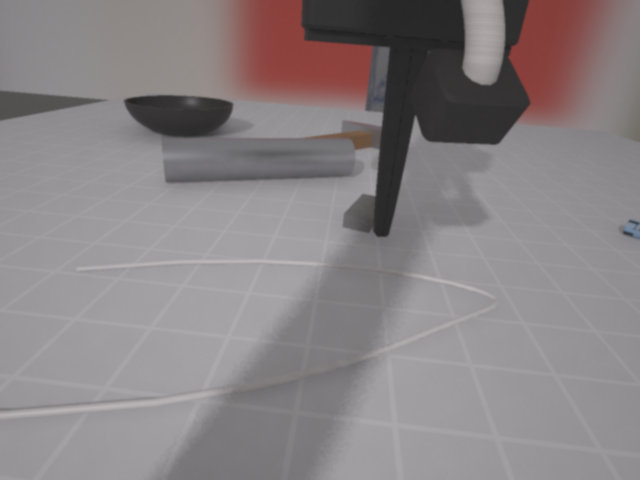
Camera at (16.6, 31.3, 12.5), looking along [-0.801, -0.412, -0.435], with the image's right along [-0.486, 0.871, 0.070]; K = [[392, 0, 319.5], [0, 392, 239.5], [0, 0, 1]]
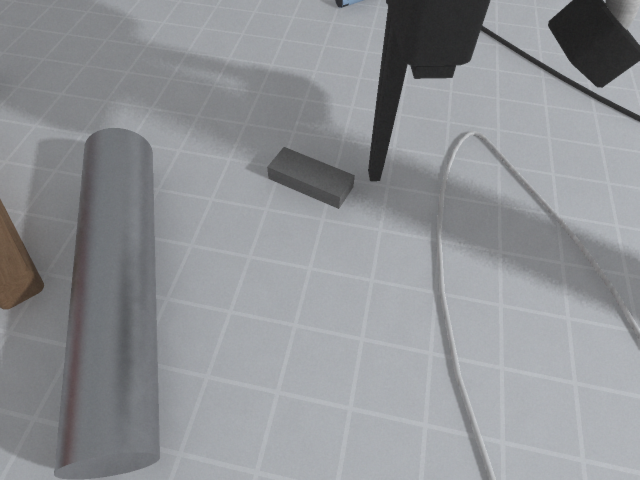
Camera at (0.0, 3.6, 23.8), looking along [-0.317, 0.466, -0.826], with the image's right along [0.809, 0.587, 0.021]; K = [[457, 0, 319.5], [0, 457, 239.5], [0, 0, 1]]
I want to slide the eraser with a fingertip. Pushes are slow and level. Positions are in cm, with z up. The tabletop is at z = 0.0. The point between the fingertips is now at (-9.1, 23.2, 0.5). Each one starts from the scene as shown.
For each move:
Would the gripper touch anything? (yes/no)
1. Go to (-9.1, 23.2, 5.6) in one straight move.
no
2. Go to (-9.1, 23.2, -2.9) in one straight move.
yes
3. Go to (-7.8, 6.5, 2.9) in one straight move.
no
